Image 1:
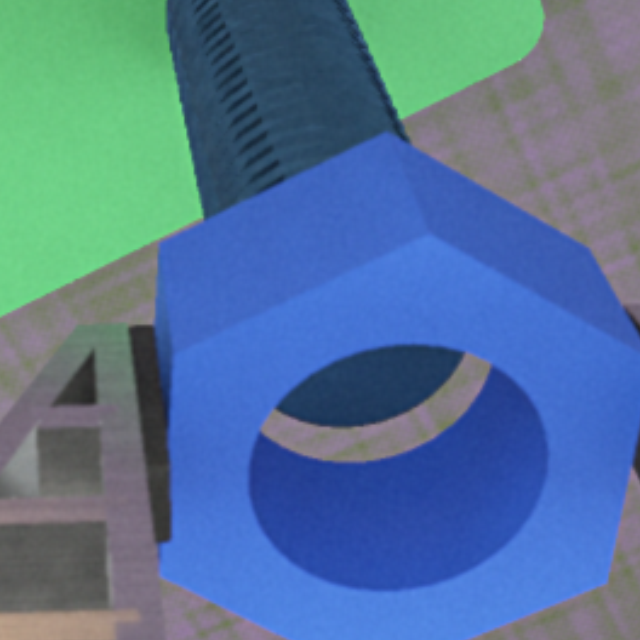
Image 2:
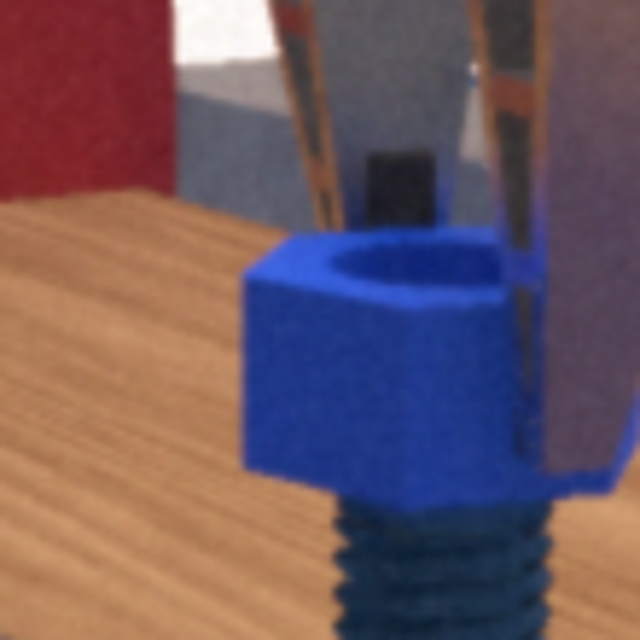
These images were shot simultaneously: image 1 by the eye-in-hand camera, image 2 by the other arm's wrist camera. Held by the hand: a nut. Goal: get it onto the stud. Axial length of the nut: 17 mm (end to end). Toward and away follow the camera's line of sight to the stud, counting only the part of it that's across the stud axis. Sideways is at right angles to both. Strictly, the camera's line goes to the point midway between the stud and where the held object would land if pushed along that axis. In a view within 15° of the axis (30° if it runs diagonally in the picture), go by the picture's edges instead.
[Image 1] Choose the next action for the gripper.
It's lined up and straight, so guide it straight on.
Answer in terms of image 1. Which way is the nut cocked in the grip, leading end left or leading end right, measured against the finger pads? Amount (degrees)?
0°
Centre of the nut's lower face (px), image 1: (359, 350)
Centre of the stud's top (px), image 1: (353, 328)
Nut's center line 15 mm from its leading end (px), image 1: (392, 456)
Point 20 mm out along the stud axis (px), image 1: (397, 469)
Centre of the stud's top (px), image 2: (444, 494)
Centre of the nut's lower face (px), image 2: (445, 457)
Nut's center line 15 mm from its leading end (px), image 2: (448, 287)
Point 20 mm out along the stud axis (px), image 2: (449, 268)
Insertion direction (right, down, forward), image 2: [-0.01, 0.94, 0.34]
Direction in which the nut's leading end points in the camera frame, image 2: [-0.01, 0.94, 0.33]
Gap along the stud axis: 3.4 mm
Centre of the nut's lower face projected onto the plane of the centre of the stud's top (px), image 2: (444, 494)
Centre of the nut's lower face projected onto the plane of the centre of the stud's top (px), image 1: (353, 329)
